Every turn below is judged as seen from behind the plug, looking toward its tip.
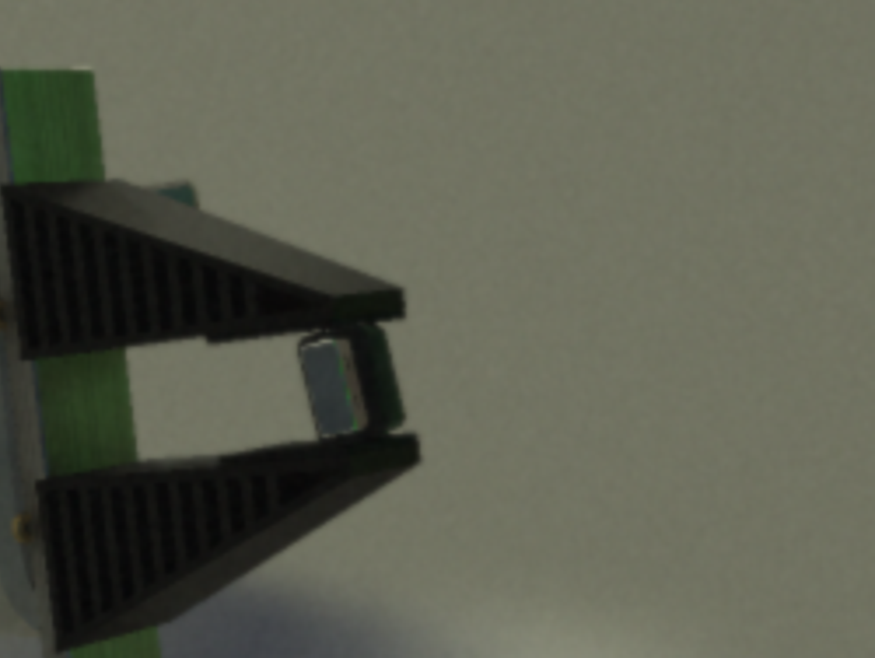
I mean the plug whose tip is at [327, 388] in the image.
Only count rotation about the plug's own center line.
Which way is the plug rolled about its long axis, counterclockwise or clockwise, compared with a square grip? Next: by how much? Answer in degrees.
7.1° clockwise
